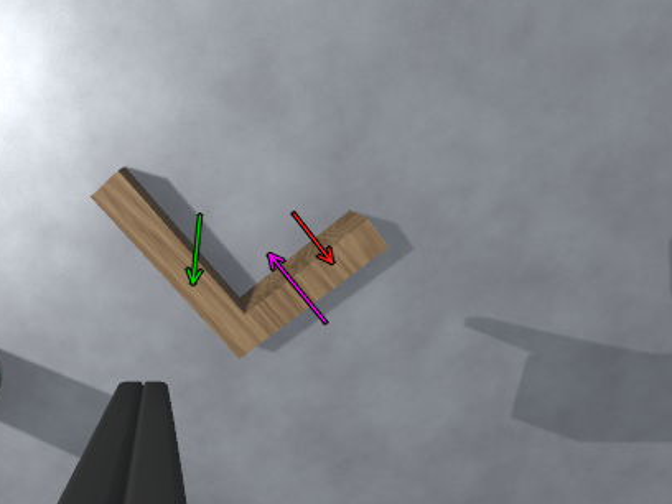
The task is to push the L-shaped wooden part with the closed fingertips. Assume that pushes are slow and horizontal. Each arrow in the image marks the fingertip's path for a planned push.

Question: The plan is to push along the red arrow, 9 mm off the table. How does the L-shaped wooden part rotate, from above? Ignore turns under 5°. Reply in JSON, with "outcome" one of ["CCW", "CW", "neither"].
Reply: {"outcome": "CW"}
